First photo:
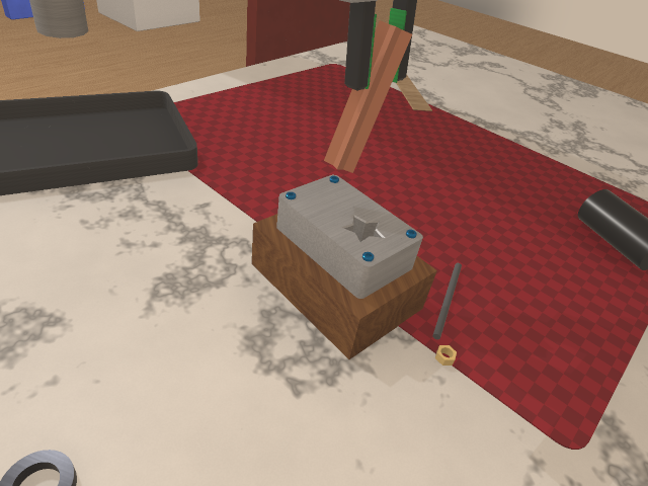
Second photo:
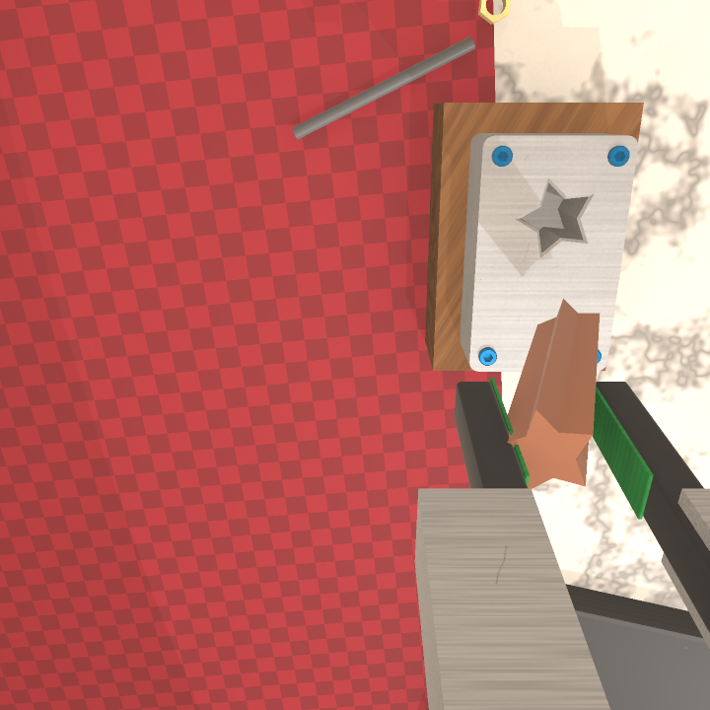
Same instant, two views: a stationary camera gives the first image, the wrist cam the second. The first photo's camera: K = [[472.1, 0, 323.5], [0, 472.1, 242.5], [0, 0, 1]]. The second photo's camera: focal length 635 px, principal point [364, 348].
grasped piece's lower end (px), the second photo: [570, 328]
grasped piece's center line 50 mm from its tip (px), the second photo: [556, 404]

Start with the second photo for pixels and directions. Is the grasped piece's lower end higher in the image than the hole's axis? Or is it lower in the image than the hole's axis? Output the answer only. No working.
lower
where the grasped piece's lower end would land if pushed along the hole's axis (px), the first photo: [332, 203]
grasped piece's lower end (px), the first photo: [339, 165]
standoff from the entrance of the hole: 24.4 mm
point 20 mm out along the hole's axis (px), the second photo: [578, 230]
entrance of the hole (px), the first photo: [364, 228]
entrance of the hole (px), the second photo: [557, 219]
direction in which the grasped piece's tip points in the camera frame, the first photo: [-0.36, 0.84, 0.39]

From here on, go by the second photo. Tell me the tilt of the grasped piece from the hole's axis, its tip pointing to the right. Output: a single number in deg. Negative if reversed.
20

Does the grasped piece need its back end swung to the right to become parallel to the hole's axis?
yes

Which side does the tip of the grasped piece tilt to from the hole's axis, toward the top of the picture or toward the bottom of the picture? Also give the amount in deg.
up, 1 degree
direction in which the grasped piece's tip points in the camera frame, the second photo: [0.34, -0.34, 0.88]

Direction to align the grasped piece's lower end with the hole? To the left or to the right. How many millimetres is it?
right, 0.7 mm

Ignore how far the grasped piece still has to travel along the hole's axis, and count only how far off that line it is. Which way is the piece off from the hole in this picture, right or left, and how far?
Left, 0.7 mm
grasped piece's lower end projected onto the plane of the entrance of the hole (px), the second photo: [546, 303]

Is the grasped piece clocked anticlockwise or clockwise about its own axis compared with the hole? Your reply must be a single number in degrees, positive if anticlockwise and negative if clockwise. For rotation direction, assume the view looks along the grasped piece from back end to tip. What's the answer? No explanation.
0
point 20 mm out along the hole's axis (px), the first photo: [371, 197]
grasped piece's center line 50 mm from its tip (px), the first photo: [377, 71]

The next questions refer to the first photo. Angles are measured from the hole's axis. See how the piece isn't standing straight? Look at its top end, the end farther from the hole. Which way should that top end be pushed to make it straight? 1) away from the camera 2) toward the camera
2

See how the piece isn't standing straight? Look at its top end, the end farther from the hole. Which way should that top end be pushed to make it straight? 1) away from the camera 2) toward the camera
2
